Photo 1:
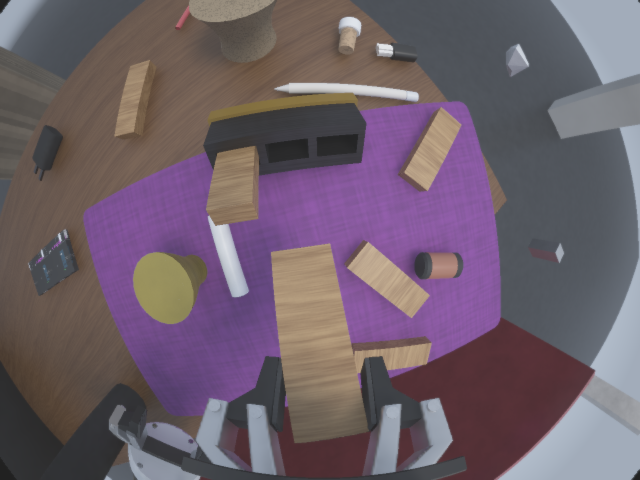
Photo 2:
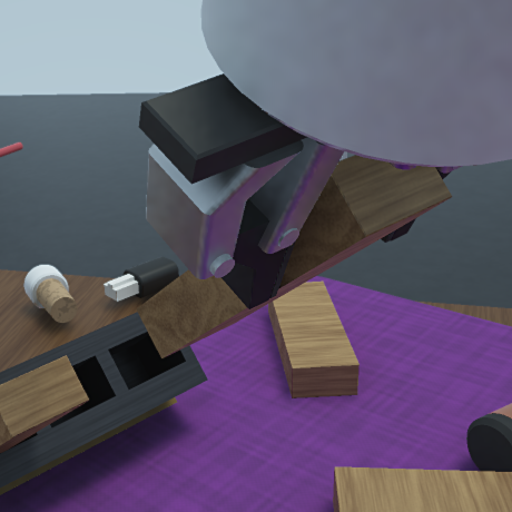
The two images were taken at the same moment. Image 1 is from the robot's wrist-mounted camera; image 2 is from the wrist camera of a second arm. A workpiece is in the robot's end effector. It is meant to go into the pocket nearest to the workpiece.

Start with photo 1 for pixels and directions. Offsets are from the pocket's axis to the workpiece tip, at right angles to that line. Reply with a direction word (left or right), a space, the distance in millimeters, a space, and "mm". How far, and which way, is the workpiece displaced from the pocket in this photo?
right 0.9 mm

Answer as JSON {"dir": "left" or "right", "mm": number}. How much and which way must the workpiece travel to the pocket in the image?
{"dir": "left", "mm": 0.9}

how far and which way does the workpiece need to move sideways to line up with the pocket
0.9 mm left
